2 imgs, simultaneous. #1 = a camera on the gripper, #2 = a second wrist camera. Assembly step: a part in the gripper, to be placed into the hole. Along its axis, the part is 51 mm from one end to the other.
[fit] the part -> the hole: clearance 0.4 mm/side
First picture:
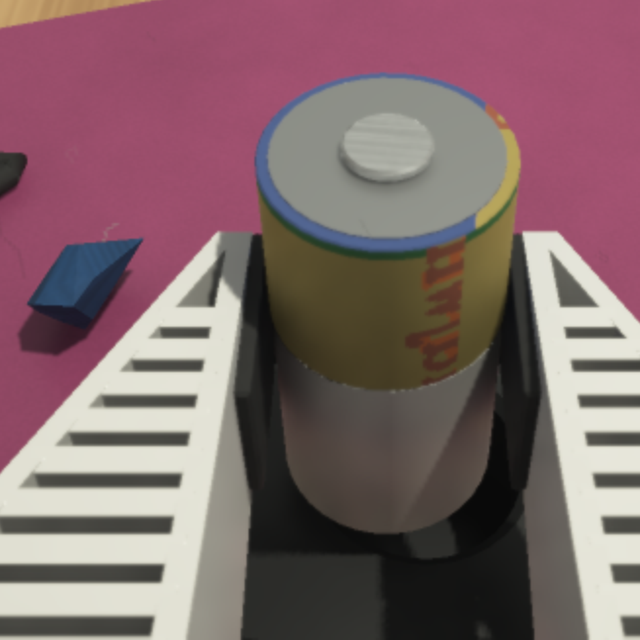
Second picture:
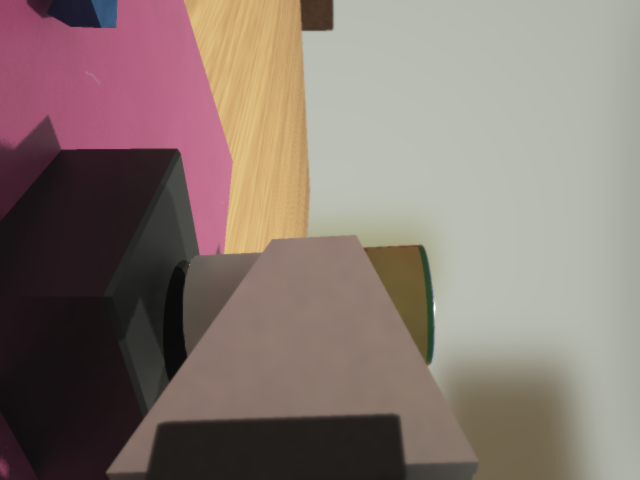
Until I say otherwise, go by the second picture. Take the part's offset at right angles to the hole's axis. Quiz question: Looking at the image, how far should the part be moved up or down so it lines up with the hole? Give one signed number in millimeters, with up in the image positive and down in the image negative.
-2 mm
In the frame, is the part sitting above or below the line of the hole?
Above
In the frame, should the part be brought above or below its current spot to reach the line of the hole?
Below
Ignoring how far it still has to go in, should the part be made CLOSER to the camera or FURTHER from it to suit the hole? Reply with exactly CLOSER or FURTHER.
FURTHER
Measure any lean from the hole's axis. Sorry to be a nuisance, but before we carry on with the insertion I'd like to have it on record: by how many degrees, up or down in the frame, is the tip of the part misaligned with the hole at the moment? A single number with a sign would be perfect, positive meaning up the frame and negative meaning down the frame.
-2.5°
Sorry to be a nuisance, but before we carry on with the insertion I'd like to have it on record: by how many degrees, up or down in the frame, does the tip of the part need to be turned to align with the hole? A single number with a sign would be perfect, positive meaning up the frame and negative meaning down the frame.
+2.5°
